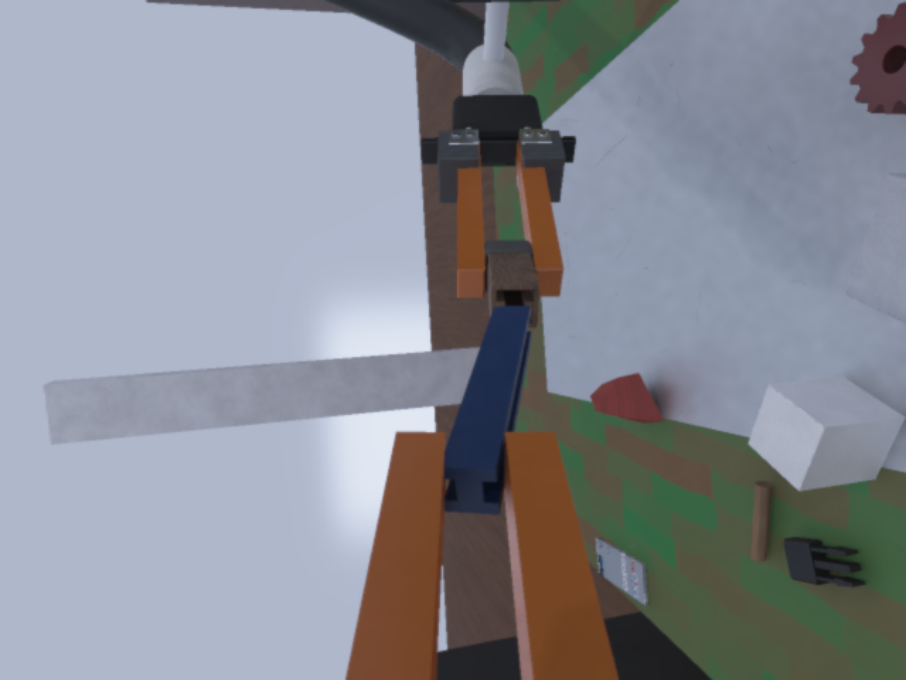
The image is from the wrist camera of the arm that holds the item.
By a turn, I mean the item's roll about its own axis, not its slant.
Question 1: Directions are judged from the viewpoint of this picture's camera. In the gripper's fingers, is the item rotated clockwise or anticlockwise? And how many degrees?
5° anticlockwise

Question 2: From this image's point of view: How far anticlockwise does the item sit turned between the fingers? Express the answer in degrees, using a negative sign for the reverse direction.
5

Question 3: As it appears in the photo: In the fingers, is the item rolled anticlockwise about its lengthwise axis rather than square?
Yes

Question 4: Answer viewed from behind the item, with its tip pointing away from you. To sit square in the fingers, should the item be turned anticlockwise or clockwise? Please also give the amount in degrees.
5° clockwise

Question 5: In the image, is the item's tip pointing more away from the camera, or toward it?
Away
